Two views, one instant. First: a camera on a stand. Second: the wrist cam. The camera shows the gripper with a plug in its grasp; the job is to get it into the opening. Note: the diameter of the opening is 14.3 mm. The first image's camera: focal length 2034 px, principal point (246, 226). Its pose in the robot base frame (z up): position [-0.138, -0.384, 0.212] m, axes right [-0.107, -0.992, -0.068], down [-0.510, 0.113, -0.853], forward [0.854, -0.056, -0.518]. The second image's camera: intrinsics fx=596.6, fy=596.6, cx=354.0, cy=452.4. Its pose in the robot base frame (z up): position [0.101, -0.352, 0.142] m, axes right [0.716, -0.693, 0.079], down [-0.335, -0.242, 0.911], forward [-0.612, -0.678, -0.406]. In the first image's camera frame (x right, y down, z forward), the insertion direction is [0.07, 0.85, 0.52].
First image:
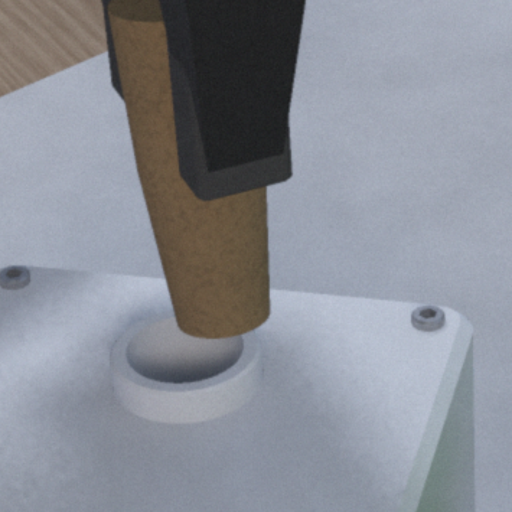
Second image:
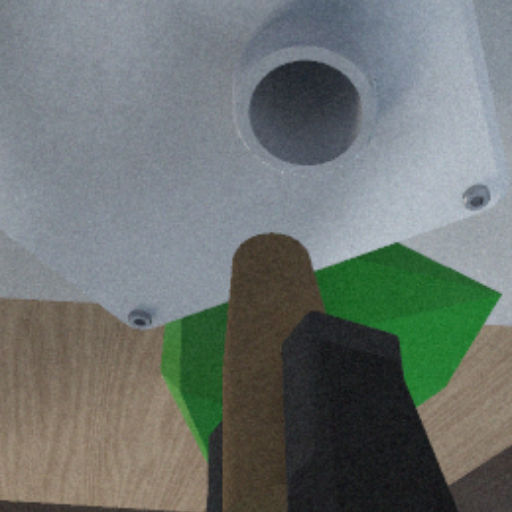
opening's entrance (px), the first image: (184, 348)
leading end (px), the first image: (223, 316)
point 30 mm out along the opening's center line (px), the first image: (162, 130)
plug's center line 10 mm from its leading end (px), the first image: (212, 236)
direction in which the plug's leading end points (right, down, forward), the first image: [0.12, 0.90, 0.41]
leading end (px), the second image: (271, 265)
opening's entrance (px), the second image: (306, 117)
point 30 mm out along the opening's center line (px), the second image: (319, 311)
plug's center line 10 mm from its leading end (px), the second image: (277, 319)
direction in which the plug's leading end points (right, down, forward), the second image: [-0.14, -0.85, 0.51]
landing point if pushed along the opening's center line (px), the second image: (270, 197)
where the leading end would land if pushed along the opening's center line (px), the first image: (231, 406)
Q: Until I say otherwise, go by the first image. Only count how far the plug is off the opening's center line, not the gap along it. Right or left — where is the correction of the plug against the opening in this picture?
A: Left
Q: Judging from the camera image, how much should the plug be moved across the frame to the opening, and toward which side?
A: 5 mm toward the left
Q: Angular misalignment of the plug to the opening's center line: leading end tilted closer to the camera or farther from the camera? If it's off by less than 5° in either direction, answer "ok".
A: closer
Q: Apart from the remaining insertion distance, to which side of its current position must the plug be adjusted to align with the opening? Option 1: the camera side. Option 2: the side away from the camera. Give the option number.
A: 2
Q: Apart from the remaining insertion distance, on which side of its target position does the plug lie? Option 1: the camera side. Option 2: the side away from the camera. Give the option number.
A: 1
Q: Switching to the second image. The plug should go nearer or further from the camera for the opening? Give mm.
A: Nearer, 12 mm.
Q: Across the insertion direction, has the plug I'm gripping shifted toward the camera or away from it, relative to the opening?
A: It has shifted away from the camera.
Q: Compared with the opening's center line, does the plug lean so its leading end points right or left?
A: left
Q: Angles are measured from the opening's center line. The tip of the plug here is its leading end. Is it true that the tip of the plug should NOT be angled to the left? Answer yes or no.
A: yes
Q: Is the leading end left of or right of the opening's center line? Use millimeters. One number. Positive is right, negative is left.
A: -5
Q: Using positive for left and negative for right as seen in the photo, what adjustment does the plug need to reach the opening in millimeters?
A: -5 mm
